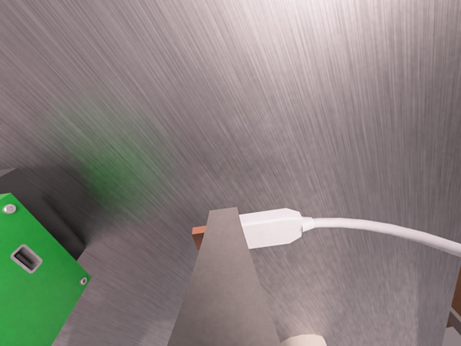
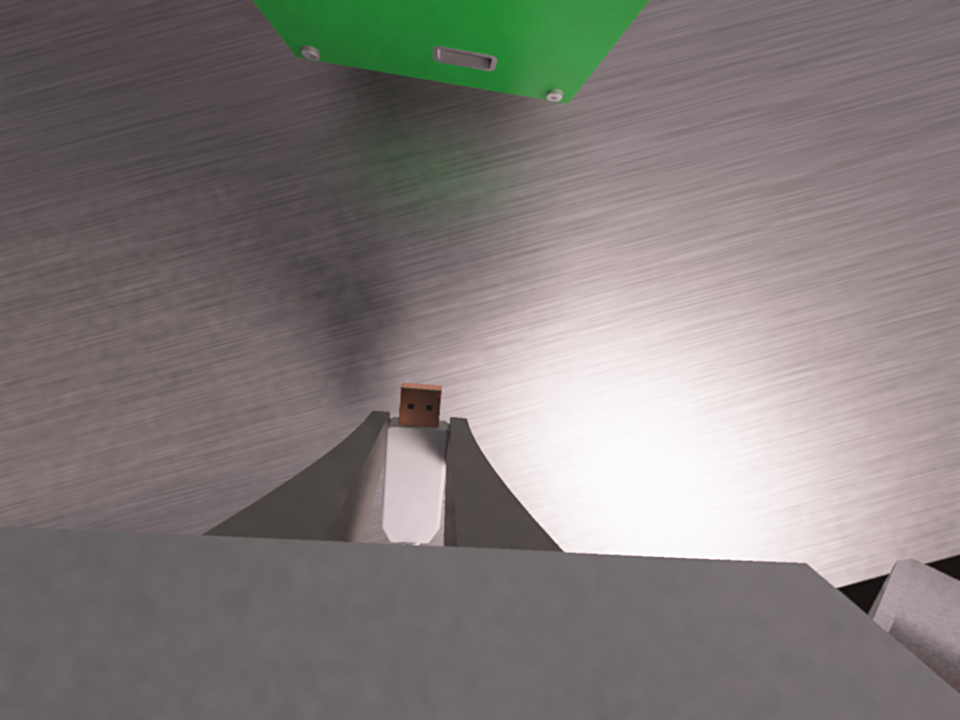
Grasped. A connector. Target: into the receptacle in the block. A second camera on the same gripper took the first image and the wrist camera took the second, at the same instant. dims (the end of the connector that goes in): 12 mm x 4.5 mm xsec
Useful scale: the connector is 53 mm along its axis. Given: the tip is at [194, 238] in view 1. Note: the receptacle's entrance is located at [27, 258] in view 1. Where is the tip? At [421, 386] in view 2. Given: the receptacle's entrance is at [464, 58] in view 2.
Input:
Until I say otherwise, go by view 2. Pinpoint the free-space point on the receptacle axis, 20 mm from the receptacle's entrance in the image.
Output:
[456, 151]

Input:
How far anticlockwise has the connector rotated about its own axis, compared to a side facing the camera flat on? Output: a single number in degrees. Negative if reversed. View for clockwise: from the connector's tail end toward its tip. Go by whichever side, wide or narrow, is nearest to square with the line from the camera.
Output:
2.4

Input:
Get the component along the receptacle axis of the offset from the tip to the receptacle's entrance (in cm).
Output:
8.35 cm

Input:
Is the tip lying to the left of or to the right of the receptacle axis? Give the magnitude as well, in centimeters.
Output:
left, 0.35 cm

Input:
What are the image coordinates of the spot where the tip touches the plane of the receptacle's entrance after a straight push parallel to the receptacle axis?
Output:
[449, 60]

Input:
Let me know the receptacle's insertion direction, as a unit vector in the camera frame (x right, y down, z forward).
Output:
[0.12, -0.96, -0.25]

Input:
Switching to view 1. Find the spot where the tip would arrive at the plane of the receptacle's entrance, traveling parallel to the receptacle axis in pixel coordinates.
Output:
[35, 259]

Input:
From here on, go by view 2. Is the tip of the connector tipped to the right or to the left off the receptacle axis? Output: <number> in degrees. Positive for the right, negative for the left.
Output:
-0.3

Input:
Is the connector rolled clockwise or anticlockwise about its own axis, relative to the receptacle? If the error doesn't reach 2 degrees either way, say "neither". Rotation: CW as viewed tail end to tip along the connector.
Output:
neither

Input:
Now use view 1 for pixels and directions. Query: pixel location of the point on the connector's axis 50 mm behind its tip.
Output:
[294, 225]

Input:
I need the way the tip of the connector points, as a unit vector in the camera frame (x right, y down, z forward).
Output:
[-0.99, 0.15, 0.03]

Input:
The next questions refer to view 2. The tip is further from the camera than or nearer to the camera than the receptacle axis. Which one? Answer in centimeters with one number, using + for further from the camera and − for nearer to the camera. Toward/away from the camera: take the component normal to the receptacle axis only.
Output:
0.20

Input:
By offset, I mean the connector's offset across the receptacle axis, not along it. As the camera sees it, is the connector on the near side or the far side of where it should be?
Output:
the far side

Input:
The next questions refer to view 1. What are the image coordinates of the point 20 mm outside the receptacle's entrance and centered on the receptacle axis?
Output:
[66, 253]
